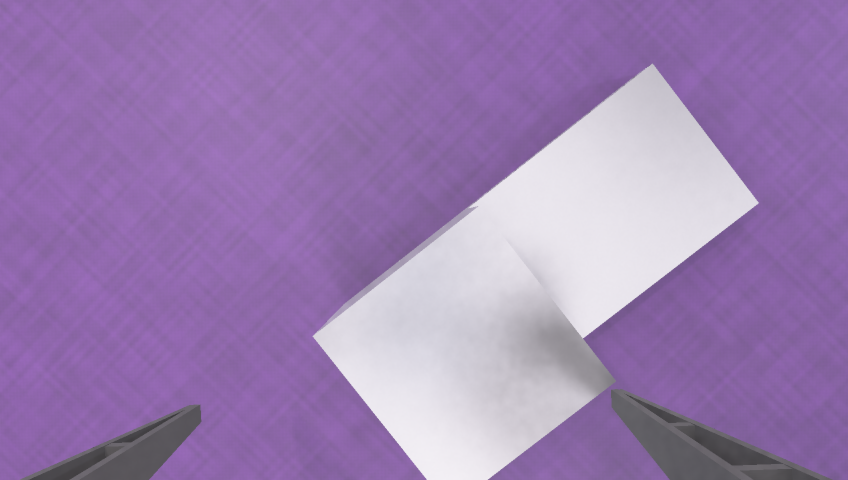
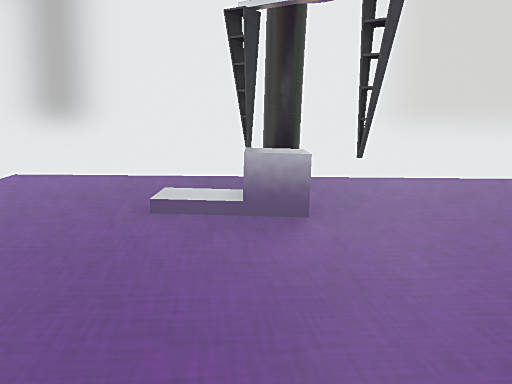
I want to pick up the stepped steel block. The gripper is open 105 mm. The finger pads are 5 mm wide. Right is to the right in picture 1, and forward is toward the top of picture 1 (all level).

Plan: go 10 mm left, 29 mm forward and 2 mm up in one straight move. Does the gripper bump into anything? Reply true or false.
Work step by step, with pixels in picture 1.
Path of the gripper's tip: [405, 405] to [365, 295]
Height above the table: 49 mm to 51 mm
After 3 mm, a finger hits the stepped steel block at [611, 382].
Answer: true
